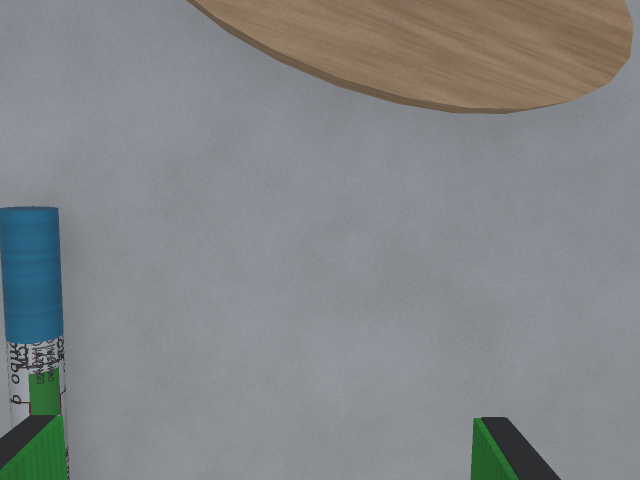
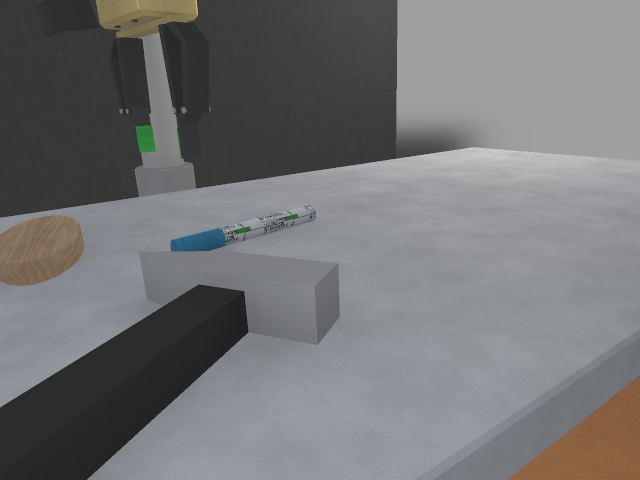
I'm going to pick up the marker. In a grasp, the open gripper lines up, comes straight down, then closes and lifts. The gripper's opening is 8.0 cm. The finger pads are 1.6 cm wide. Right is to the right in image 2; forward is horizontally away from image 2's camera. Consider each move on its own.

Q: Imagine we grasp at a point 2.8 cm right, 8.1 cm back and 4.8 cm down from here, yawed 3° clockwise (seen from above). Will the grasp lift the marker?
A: No.

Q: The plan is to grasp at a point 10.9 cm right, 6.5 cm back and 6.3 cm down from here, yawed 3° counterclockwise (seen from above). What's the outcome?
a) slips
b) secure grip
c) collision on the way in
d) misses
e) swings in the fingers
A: c

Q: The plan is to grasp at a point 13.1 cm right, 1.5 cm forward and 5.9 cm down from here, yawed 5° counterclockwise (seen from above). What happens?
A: It slips out of the fingers as they lift.

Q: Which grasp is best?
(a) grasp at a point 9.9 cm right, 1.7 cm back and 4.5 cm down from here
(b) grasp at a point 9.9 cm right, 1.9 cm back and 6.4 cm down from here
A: (b)

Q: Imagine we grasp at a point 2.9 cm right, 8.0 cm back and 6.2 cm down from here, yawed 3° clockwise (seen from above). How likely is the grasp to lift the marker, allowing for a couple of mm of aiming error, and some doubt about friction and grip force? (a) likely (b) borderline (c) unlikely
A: b

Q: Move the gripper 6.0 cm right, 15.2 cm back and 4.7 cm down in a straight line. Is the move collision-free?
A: No.
